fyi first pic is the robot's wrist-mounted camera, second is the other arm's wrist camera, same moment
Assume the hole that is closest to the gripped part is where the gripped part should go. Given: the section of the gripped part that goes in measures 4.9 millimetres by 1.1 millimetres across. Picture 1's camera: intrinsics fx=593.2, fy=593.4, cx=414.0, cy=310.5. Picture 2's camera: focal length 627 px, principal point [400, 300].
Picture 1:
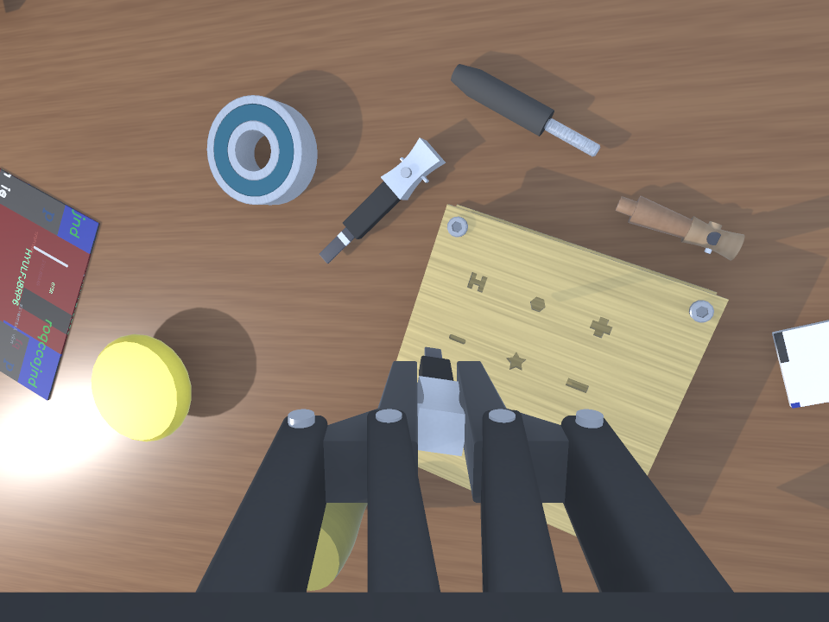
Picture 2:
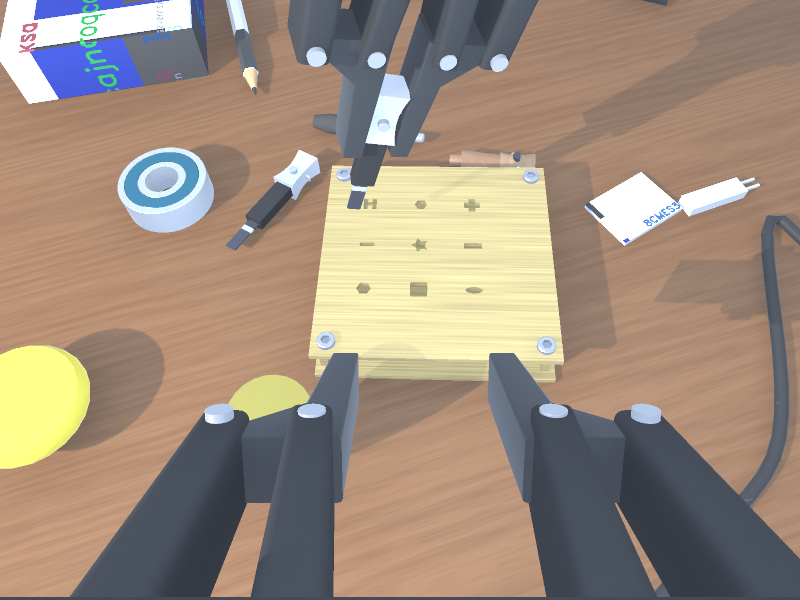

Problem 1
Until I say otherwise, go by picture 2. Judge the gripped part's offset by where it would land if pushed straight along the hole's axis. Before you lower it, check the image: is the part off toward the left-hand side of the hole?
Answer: Yes
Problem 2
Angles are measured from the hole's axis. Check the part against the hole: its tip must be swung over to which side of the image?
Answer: Right
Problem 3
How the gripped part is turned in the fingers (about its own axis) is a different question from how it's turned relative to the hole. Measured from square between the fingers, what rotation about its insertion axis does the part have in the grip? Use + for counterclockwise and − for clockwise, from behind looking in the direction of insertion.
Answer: -9°
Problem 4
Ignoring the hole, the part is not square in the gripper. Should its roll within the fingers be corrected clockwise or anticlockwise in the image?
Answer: Anticlockwise
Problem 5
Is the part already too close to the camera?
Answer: No
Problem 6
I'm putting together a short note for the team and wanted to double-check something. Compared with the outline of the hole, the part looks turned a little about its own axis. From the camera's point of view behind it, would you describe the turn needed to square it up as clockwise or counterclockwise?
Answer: Clockwise
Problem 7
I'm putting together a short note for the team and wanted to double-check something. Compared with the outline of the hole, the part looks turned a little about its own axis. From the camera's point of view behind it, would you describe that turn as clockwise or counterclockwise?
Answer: Counterclockwise
